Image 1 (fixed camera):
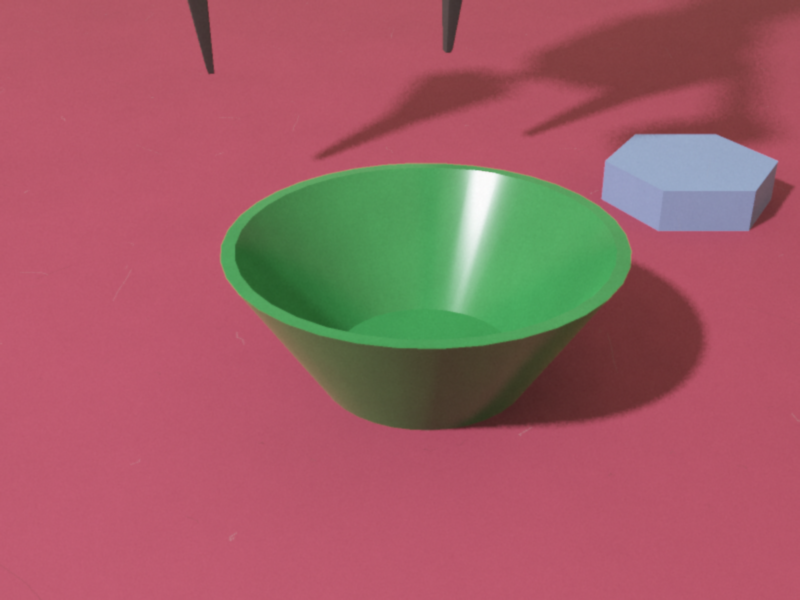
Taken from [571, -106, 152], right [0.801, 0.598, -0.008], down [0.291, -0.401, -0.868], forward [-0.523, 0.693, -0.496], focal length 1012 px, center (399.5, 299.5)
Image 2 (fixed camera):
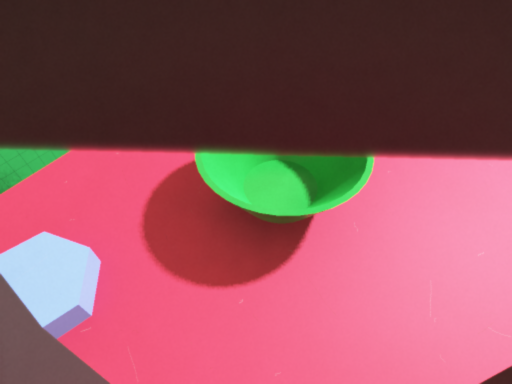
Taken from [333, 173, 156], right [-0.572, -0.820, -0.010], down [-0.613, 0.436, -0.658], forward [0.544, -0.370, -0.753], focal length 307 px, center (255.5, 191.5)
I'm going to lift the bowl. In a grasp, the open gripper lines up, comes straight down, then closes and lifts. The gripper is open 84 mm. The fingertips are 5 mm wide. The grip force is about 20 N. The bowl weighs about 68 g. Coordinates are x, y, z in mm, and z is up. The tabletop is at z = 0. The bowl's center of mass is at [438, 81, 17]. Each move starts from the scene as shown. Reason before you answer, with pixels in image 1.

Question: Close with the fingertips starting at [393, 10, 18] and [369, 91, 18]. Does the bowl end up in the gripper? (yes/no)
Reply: Open fingertips: [94, 377] and [257, 231]
Their height above the table: 18 mm
Way in: clear.
Between the pads: nothing. They close 10 mm to the side of it.
Answer: no

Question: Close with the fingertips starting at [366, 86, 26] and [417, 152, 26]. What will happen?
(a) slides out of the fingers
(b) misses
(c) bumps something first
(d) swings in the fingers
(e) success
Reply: Open fingertips: [236, 210] and [499, 178]
Their height above the table: 26 mm
Way in: clear.
Between the pads: nothing. They close 7 mm to the side of it.
Answer: b
